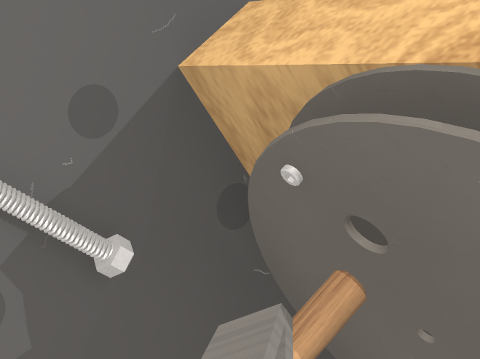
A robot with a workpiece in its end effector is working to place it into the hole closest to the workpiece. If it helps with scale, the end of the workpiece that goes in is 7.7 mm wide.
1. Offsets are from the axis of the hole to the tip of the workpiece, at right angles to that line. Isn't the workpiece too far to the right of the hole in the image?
Yes
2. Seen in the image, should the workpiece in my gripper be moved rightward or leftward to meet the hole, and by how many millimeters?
Leftward, 3 mm
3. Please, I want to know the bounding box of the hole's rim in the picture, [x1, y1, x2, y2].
[345, 217, 386, 251]
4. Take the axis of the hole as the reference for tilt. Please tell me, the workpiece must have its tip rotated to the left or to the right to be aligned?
To the left.
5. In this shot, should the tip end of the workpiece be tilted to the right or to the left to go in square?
It should be tilted to the left.
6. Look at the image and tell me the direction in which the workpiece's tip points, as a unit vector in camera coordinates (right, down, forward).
[0.67, -0.63, 0.38]
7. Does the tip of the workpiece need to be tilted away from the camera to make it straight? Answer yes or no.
yes
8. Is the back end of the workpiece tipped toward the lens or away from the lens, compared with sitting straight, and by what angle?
Away from the lens, 8°
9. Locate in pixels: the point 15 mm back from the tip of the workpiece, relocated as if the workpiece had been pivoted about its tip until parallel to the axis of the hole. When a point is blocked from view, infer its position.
(306, 347)
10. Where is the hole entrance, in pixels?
(365, 234)
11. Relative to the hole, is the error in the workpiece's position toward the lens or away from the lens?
Toward the lens
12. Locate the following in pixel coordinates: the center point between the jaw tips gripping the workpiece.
(277, 352)
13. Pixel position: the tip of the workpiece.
(353, 282)
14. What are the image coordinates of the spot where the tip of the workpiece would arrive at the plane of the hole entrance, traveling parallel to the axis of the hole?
(384, 239)
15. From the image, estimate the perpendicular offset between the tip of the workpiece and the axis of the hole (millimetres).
5 mm
